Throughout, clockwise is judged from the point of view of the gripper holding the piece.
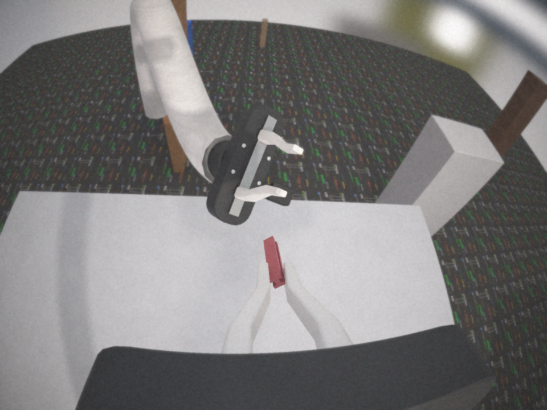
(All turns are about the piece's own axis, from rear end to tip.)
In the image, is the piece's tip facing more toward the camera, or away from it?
away
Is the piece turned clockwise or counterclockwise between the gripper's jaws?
counterclockwise
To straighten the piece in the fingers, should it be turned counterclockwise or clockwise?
clockwise
